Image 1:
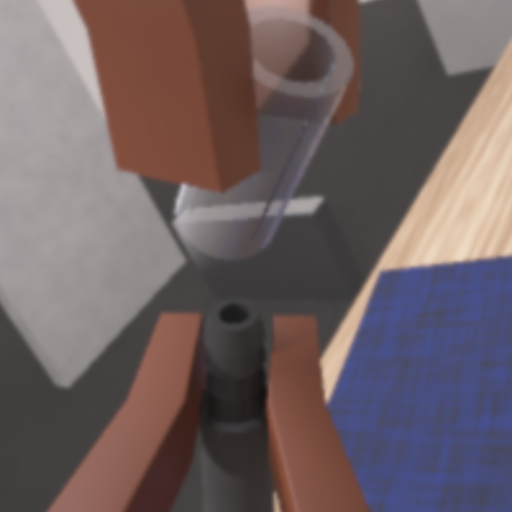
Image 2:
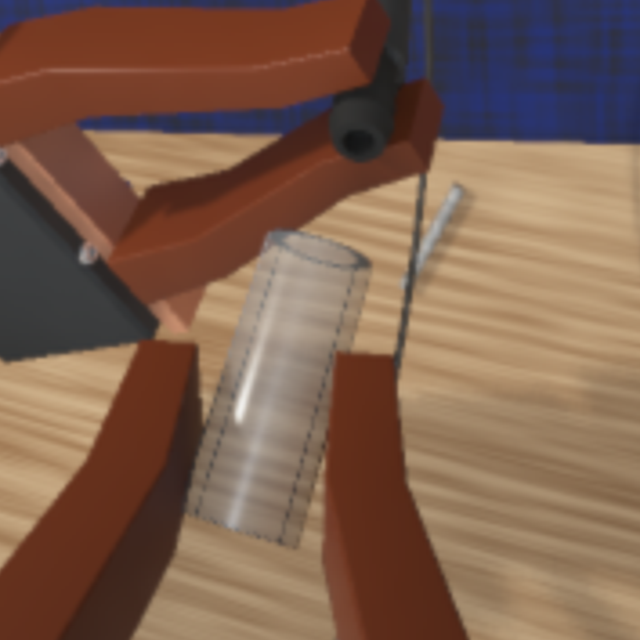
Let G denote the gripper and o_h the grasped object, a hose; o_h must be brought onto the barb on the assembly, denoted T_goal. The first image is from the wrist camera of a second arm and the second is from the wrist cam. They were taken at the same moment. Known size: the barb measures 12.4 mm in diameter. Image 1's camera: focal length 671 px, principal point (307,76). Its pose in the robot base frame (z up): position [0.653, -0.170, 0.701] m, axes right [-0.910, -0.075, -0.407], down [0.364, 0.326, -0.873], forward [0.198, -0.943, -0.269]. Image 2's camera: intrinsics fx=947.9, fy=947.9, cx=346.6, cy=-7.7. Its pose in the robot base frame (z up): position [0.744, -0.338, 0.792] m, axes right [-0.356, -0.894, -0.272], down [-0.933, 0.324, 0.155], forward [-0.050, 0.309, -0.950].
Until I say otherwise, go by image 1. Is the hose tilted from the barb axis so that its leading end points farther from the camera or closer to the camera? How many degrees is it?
25.7 degrees farther

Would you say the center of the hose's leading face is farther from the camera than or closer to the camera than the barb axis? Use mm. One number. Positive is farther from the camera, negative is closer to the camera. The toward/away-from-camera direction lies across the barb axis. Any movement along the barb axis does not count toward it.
-4.4

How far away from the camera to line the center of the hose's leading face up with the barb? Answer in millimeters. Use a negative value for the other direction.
4.4

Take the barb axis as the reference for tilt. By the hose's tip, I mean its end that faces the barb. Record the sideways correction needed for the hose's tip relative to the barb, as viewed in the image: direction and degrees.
Right, 13.9°

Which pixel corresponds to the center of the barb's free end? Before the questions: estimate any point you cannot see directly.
(234,313)

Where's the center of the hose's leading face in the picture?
(226,215)

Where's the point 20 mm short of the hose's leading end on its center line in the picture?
(254,144)

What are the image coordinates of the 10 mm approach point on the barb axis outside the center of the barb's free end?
(233,270)

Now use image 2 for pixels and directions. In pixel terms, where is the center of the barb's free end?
(358,142)

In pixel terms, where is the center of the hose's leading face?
(320,250)

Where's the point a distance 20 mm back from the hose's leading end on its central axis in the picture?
(282,377)

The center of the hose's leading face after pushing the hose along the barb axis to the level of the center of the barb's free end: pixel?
(336,149)

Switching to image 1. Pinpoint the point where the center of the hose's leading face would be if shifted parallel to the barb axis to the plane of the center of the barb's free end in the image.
(229,329)

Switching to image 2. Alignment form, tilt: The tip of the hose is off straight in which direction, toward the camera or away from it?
The tip is off straight by 28.0° toward the camera.

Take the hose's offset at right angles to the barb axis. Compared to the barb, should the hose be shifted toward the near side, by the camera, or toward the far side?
Toward the near side, 2.4 mm.

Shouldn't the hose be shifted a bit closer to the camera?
Yes
